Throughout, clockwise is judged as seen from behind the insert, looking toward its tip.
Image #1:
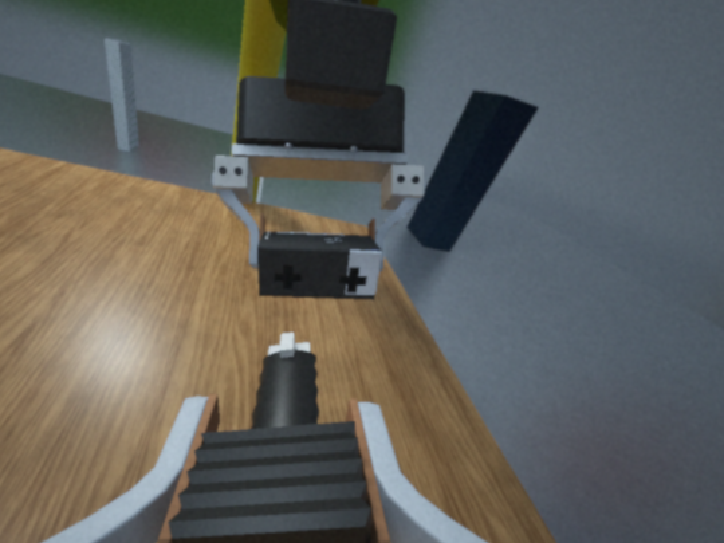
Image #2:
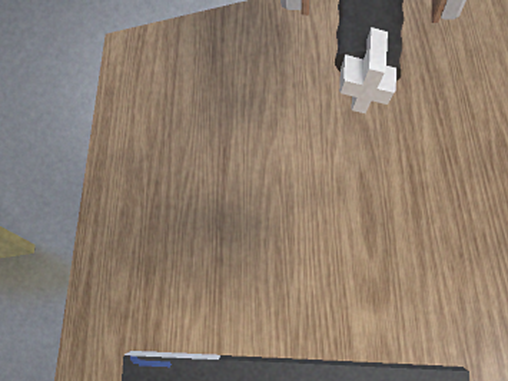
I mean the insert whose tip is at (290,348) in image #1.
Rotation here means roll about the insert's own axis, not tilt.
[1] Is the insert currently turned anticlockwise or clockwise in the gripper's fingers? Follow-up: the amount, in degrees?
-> Anticlockwise, 11°
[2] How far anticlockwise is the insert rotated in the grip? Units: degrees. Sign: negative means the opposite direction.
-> 11
